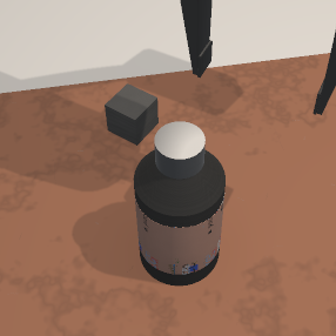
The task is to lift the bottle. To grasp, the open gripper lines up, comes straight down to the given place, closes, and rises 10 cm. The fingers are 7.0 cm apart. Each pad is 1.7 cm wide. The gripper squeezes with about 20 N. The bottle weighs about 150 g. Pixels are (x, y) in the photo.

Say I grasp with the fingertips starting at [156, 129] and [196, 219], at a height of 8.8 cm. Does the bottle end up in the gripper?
Yes.
